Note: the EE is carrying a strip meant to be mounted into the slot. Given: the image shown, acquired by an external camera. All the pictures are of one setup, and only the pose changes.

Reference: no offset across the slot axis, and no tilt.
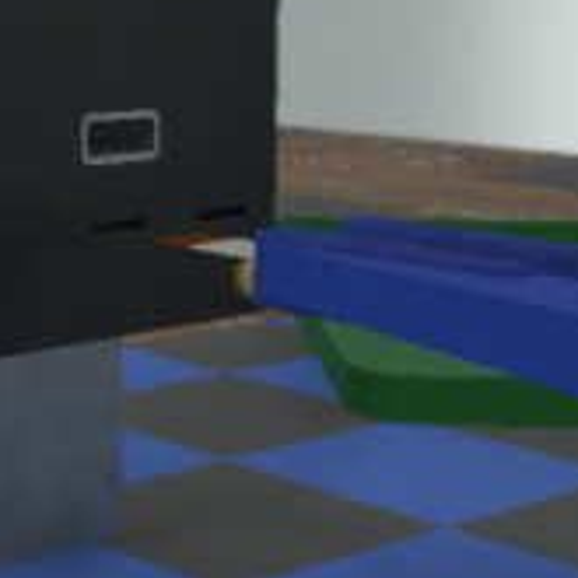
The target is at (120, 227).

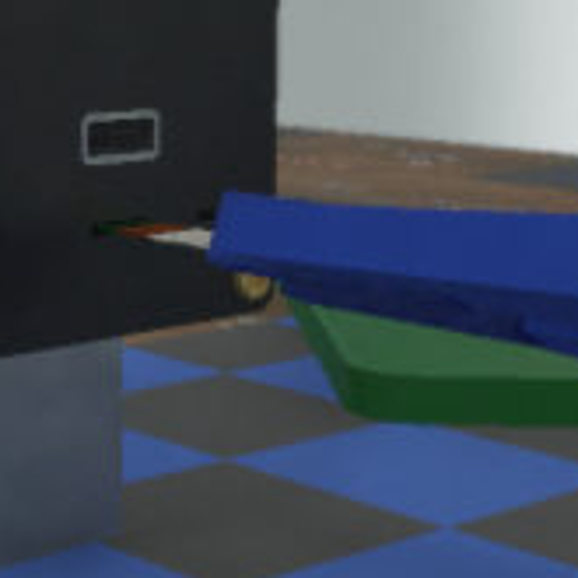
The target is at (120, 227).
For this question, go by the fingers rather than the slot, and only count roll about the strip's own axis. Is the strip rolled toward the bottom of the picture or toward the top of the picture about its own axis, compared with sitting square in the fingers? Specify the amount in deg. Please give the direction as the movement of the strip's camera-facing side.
22 degrees down
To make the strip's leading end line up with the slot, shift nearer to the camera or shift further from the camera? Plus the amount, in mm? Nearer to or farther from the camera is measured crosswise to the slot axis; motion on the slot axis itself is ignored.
0.2 mm further
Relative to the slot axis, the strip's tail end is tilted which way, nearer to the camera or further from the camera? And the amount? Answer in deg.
0 degrees
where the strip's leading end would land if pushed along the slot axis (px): (120, 224)
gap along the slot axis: 0.2 mm

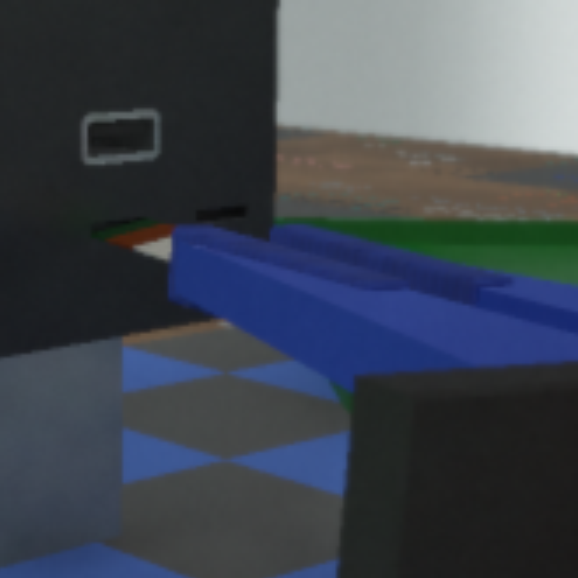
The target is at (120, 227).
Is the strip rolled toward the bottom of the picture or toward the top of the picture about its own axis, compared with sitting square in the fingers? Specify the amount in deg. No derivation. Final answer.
13 degrees down
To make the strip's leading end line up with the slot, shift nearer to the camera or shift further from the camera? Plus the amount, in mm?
2.3 mm further
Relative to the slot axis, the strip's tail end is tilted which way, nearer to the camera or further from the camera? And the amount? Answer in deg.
10 degrees nearer
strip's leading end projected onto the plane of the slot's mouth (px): (108, 225)
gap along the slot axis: 2.2 mm

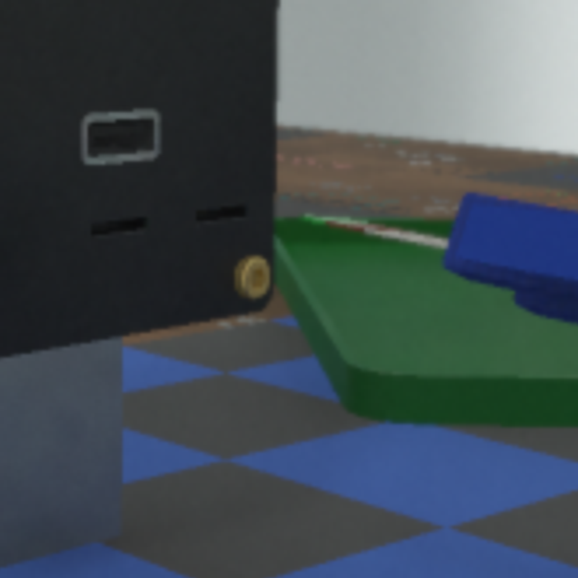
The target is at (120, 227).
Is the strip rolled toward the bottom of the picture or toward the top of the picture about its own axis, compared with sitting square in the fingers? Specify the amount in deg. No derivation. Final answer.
14 degrees down
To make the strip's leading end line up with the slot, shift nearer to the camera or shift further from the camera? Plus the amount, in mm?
5.3 mm nearer
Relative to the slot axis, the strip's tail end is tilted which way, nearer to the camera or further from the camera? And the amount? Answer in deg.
1 degree further
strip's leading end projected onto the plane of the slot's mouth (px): (154, 194)
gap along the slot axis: 29.9 mm

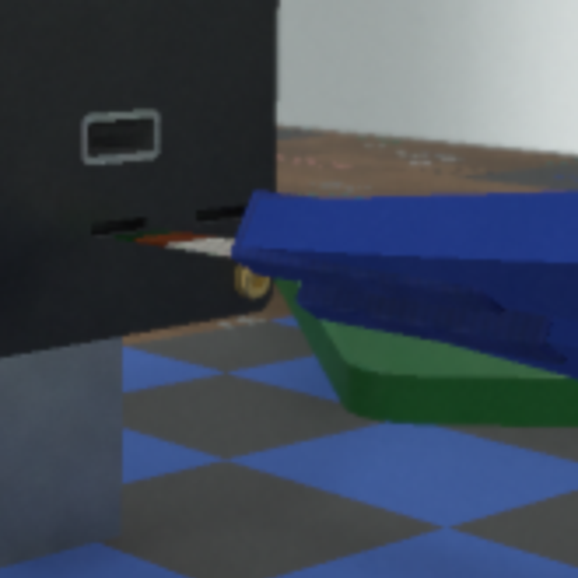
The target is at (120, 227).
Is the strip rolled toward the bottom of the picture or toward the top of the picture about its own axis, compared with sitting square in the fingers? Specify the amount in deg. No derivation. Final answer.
30 degrees down
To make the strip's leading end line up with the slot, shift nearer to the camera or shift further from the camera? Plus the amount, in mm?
0.1 mm nearer
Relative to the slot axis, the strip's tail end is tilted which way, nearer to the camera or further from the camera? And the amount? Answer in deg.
0 degrees
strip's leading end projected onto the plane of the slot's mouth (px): (120, 230)
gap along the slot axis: 3.2 mm

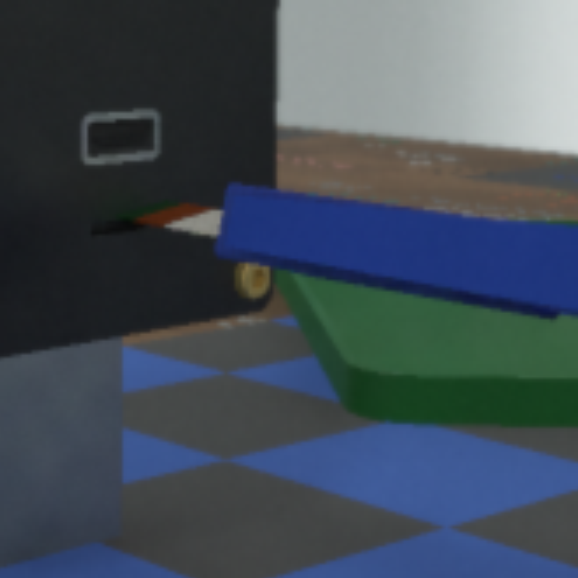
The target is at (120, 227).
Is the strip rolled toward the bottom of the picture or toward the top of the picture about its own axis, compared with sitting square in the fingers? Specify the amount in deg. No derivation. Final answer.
23 degrees down
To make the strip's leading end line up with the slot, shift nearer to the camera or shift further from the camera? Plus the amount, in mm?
2.3 mm nearer
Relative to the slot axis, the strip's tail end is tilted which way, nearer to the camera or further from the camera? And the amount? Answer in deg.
4 degrees nearer
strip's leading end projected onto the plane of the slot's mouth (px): (136, 208)
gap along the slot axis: 1.0 mm

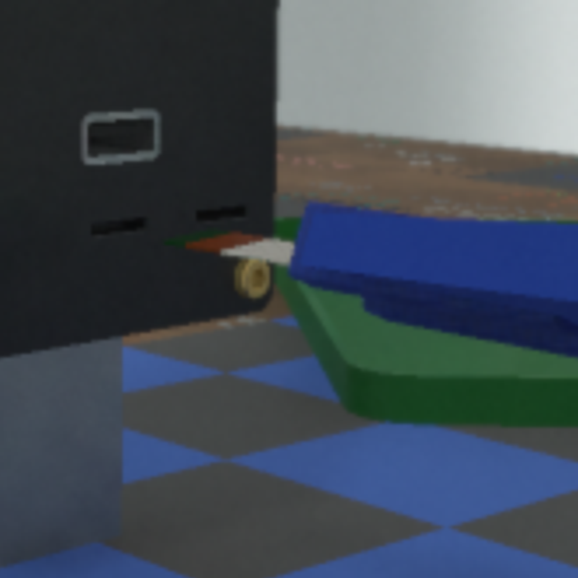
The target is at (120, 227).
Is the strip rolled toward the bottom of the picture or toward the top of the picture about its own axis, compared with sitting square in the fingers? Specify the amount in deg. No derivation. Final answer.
26 degrees down
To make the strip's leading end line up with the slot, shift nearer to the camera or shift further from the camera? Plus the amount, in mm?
3.4 mm further
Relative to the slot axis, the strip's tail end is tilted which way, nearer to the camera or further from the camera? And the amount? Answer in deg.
0 degrees
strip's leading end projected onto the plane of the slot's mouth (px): (103, 222)
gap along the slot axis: 15.7 mm

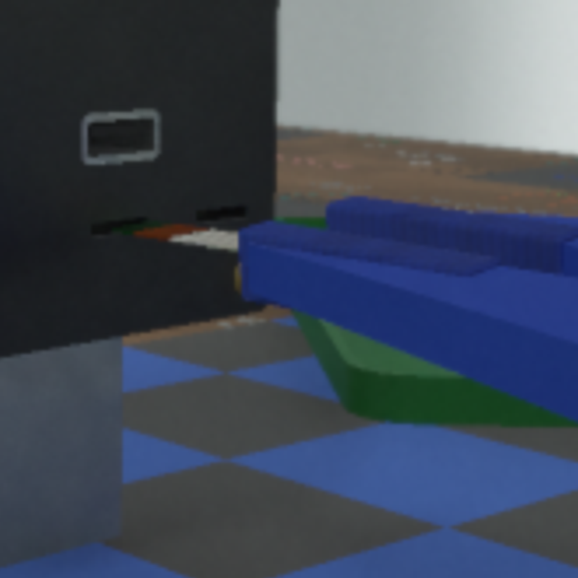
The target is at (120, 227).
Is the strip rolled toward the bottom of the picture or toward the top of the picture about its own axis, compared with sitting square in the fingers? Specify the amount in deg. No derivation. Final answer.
7 degrees up
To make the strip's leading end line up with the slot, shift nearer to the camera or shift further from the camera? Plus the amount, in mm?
1.8 mm nearer
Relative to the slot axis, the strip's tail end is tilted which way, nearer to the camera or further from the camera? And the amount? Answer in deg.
5 degrees further
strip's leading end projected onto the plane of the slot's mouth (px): (130, 225)
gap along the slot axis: 0.6 mm
